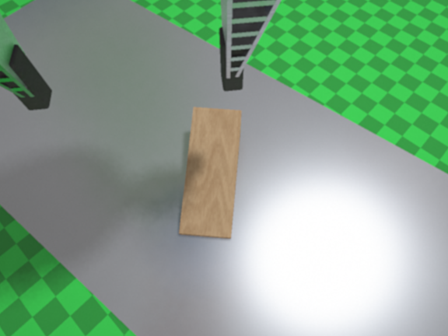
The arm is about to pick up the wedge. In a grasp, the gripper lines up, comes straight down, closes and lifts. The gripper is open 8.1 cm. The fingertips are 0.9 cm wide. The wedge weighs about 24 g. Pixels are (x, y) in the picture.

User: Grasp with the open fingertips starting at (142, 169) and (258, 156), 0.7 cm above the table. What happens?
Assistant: It's held firmly, and lifts cleanly.
